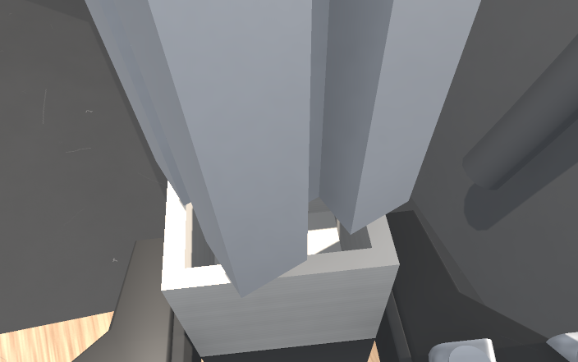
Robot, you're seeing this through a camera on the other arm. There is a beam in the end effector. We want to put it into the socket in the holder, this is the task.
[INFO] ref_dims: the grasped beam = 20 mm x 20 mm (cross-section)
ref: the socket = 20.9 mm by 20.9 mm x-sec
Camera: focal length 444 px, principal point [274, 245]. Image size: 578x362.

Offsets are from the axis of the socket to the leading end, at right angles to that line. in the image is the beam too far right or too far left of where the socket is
too far right
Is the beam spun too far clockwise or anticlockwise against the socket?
anticlockwise
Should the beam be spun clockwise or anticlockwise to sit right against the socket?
clockwise
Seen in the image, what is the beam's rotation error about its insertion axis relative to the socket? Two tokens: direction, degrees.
anticlockwise 26
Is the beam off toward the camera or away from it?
toward
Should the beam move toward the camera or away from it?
away
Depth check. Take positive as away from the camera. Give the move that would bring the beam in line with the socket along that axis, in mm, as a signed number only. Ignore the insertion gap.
+3.8
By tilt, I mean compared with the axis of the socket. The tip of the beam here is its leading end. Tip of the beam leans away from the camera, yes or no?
Yes
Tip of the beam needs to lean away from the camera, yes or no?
No
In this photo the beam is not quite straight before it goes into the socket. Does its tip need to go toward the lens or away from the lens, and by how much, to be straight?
Toward the lens, 4°
